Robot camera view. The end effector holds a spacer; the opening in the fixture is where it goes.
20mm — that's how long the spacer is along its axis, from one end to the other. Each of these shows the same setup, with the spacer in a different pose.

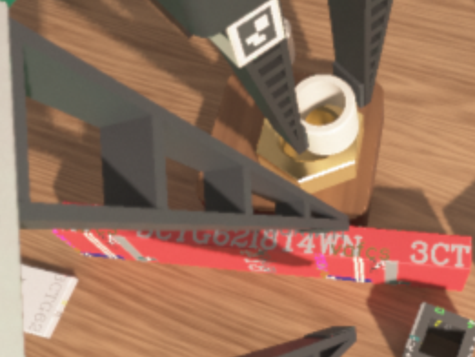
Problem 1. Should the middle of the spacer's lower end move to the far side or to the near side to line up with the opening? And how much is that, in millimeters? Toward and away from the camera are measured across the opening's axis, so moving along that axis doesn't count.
Far side, 1.5 mm
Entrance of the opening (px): [309, 132]

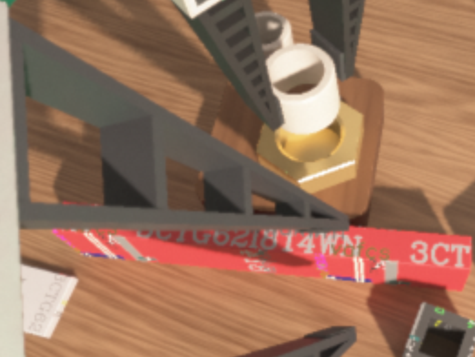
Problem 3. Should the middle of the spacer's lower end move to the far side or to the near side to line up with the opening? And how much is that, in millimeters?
Far side, 6.6 mm
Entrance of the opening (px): [309, 132]
